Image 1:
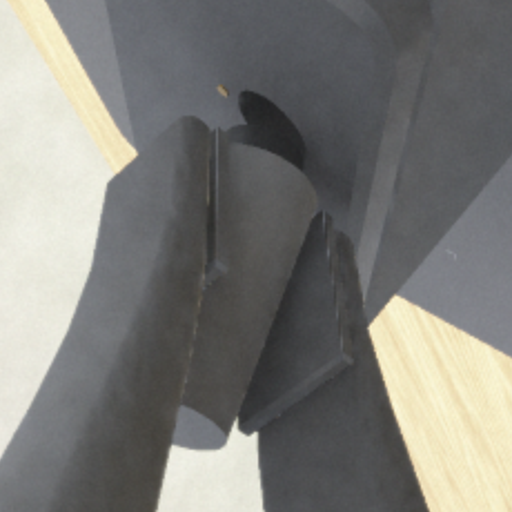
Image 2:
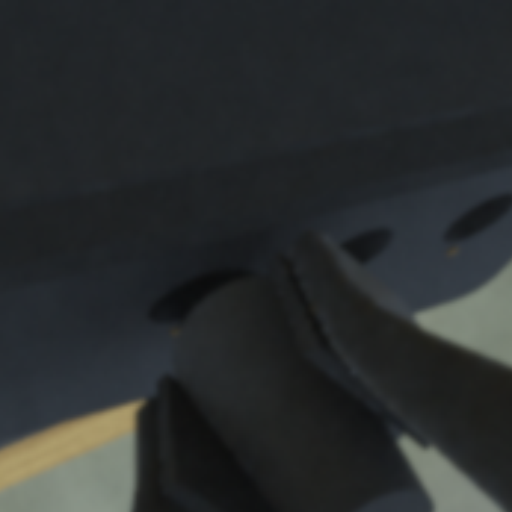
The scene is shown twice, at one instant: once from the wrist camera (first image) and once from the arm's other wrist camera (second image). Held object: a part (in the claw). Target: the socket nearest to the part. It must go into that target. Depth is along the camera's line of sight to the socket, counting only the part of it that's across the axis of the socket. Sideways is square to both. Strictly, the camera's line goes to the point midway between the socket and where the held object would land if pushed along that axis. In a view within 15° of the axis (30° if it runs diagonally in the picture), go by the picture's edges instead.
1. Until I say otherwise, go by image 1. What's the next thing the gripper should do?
Swing the part's back end 22° up in the image and 17° away from the camera, pivoting on its tip. Move the part 1.6 mm up in the image and 2.2 mm towards the camera. Then guide it straight in.
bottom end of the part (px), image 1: x=261, y=152
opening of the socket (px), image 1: x=271, y=126
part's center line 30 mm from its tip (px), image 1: x=198, y=343
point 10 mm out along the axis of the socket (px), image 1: x=224, y=172
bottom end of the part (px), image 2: x=225, y=309
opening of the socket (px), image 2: x=196, y=297
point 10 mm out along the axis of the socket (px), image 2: x=227, y=364
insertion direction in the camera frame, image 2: [-0.37, -0.81, 0.46]
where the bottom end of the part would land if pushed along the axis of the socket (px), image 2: x=216, y=289
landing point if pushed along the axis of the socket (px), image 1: x=274, y=138

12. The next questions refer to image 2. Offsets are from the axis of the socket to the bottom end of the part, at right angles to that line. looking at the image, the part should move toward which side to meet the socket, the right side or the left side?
the left side
